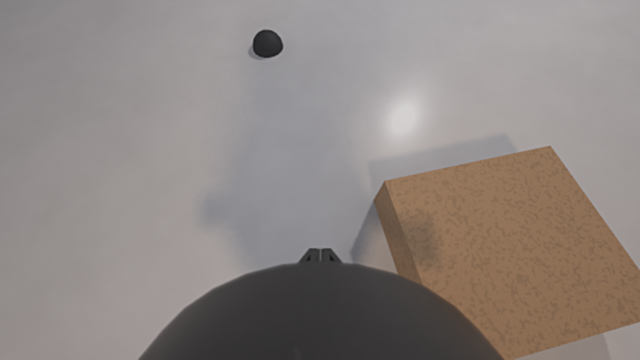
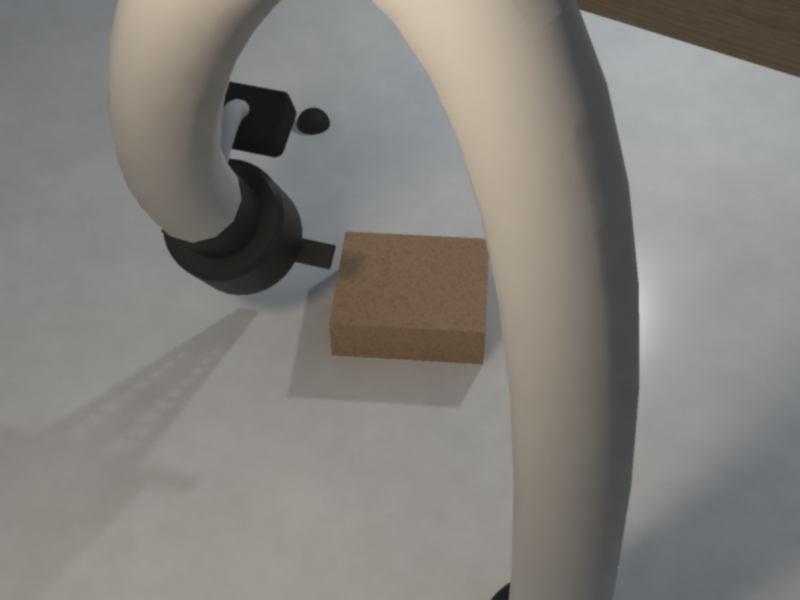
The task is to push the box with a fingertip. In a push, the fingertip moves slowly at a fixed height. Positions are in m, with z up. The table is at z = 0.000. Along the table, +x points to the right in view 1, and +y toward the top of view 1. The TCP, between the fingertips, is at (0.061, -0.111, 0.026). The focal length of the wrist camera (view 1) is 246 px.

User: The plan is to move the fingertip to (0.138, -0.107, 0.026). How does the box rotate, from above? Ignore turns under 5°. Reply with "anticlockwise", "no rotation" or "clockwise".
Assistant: no rotation

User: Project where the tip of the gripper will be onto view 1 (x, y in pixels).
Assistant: (449, 246)

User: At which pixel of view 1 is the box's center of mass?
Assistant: (491, 245)

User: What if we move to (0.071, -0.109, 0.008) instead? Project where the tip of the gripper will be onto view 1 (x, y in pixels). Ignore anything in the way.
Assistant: (335, 255)

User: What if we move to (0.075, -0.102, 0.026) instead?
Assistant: (342, 239)

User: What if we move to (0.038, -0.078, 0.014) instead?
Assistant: (285, 207)

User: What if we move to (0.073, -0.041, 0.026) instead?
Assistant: (336, 150)

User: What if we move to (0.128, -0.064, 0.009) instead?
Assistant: (411, 190)

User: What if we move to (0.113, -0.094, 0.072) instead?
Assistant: (436, 201)

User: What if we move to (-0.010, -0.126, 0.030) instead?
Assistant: (189, 281)
